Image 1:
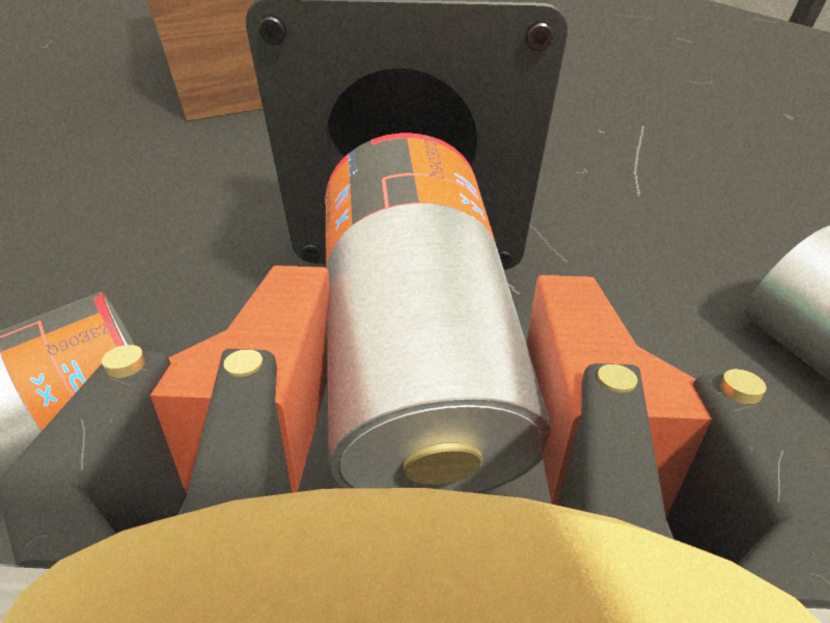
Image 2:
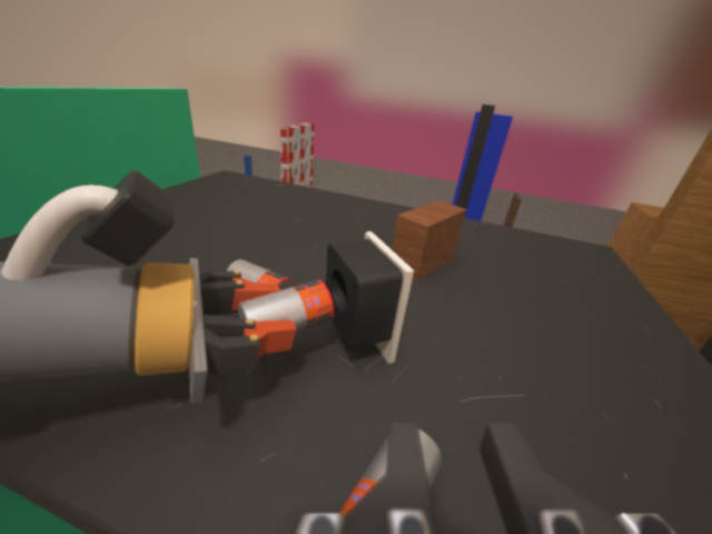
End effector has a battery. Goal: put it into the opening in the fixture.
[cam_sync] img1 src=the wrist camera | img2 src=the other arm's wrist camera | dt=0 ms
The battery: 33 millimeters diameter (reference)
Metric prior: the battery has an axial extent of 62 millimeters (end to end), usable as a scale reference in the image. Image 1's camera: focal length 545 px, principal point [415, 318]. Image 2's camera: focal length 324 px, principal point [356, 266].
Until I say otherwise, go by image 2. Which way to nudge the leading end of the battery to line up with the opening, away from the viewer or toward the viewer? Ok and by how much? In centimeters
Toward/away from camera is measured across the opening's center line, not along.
0.29 cm toward
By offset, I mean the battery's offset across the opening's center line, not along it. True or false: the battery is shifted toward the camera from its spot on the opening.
False
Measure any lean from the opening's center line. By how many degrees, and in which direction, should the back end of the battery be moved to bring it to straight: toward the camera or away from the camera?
6°, away from the camera
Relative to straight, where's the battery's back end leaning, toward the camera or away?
It's leaning toward the camera.
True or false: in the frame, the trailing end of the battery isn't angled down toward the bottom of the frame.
False
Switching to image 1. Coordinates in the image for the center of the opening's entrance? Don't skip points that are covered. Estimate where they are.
[401, 144]
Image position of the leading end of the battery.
[401, 200]
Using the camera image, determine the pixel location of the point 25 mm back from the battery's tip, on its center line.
[414, 283]
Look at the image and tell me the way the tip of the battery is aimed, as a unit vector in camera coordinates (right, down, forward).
[-0.11, -0.76, 0.64]
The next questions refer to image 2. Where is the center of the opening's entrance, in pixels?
[339, 290]
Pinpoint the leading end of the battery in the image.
[323, 300]
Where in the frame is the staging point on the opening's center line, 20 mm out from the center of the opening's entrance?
[314, 294]
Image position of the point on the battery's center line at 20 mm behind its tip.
[299, 307]
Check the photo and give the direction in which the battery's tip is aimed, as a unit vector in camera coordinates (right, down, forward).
[0.83, -0.24, 0.50]
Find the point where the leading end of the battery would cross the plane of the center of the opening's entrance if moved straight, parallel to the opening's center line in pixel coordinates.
[338, 297]
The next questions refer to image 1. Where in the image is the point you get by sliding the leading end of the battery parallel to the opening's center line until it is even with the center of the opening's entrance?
[405, 167]
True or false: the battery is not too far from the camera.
False
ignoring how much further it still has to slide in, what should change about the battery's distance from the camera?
make it closer
